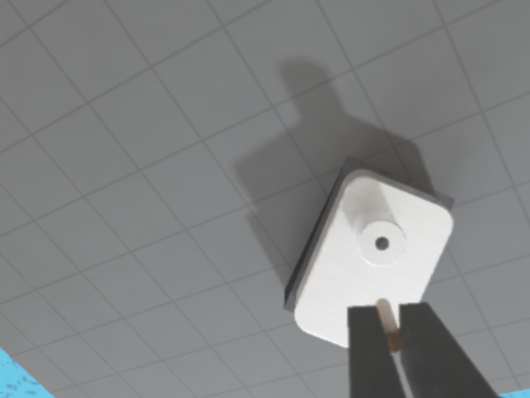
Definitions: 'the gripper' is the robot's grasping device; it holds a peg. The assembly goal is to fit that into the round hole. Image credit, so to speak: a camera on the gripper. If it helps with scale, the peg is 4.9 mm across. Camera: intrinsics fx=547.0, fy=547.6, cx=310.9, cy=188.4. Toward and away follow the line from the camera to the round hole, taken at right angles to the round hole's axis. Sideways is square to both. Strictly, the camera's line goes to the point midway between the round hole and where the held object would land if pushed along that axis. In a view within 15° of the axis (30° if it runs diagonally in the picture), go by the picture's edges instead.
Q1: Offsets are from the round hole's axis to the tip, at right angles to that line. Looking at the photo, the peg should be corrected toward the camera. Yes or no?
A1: Yes
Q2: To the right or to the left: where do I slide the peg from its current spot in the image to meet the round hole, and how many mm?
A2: To the right, 7 mm
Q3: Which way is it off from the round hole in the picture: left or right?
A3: Left
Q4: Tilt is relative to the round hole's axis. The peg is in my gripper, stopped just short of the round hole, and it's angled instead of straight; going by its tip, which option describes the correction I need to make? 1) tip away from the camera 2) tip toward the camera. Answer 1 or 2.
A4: 2
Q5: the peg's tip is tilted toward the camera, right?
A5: no
